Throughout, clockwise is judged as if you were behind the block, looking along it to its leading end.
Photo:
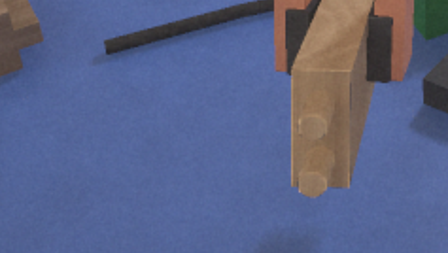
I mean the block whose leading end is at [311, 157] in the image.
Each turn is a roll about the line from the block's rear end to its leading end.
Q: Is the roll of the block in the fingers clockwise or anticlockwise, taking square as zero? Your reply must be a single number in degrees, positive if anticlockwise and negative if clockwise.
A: 0
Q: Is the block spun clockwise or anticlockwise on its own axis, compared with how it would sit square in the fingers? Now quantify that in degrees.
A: 0°
